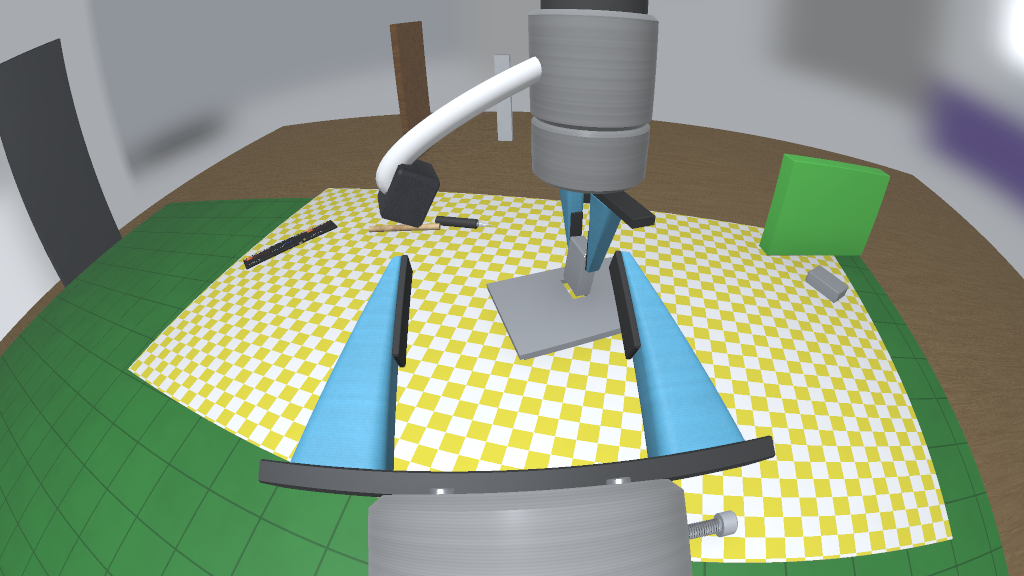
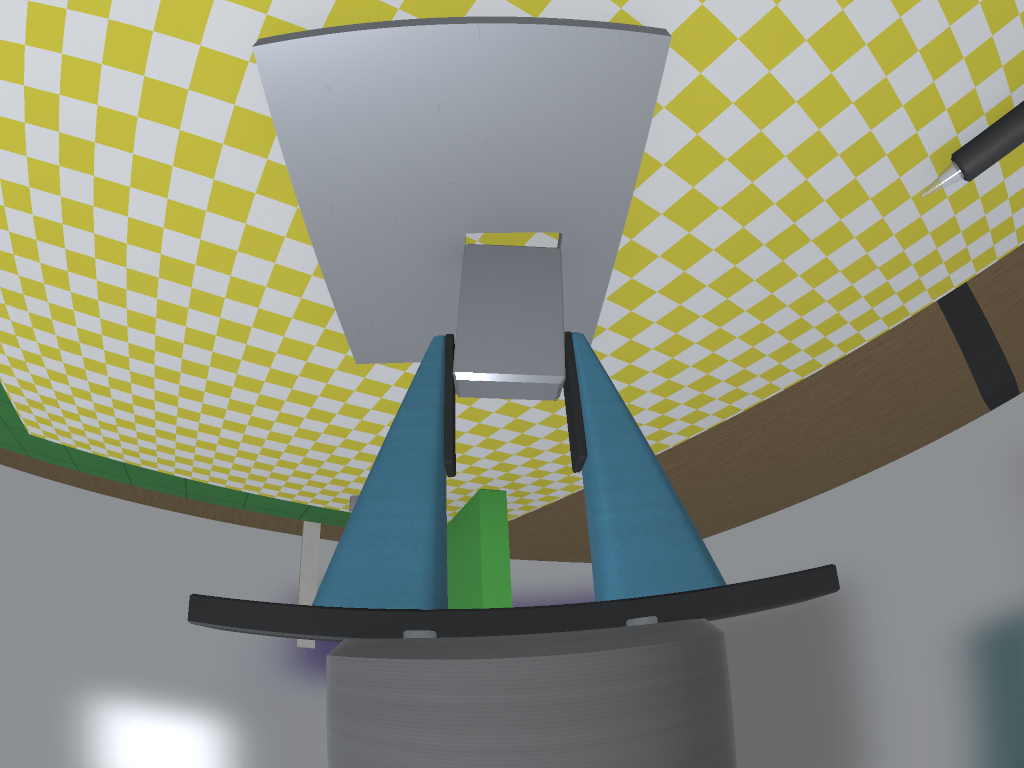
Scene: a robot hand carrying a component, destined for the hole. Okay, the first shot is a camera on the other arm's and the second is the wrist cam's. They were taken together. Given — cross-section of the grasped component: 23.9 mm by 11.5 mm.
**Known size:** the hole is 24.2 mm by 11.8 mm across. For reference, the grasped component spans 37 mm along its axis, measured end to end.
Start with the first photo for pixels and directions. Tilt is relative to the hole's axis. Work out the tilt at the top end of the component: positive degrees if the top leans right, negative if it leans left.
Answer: +6°

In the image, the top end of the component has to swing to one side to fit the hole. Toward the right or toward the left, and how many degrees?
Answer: Toward the left, 6°

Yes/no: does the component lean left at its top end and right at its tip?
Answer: no

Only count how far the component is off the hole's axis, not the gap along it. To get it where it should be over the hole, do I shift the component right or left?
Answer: left

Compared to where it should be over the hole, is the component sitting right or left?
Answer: right

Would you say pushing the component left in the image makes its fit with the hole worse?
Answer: No
